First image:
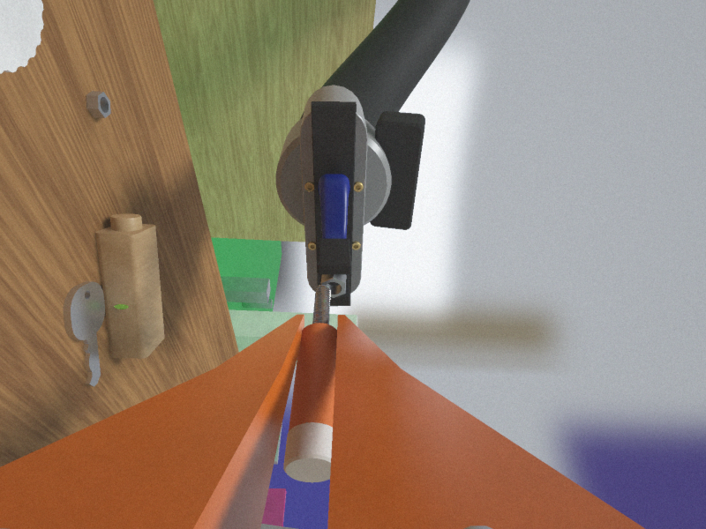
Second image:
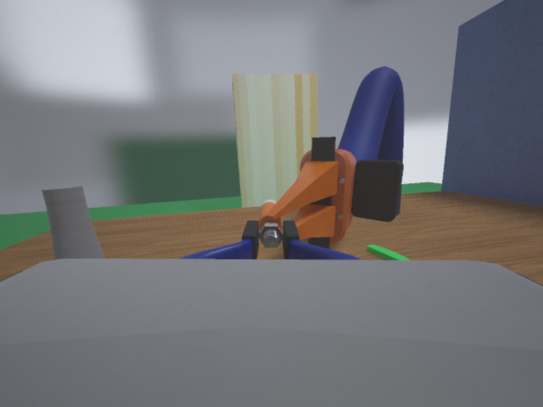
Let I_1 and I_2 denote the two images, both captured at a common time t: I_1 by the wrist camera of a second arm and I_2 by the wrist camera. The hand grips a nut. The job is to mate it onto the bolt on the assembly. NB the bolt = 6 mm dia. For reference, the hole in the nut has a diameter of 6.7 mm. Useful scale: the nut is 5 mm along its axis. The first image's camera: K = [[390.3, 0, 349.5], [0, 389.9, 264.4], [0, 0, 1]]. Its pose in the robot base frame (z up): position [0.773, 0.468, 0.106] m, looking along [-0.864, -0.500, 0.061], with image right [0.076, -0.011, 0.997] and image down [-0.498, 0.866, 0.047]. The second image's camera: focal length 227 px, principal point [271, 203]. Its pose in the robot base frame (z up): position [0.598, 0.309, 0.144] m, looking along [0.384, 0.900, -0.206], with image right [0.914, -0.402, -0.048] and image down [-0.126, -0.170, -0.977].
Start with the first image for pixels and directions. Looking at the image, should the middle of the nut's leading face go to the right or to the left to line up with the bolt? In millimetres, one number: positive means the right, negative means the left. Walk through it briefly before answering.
Leading end at [333, 288], bolt at [323, 290]
Gap along the axis ≈ 1.2 mm
Pushed straight on, it lands at [333, 290]
Its miss has a component of 10.2 px to the right
Scale that way ≈ 2.58 px/mm
Offset = 10.2 / 2.58 = 4.0 mm
Answer: -4.0
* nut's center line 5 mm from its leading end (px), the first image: [334, 279]
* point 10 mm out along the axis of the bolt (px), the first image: [324, 274]
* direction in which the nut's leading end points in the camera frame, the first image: [-0.03, 0.63, -0.77]
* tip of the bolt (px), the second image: [270, 241]
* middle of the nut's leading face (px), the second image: [270, 233]
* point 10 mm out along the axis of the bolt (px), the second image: [271, 249]
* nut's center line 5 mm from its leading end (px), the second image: [271, 237]
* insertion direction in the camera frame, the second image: [-0.02, -0.20, 0.98]
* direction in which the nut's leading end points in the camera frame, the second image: [-0.05, -0.15, 0.99]
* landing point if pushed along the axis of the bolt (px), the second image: [270, 232]
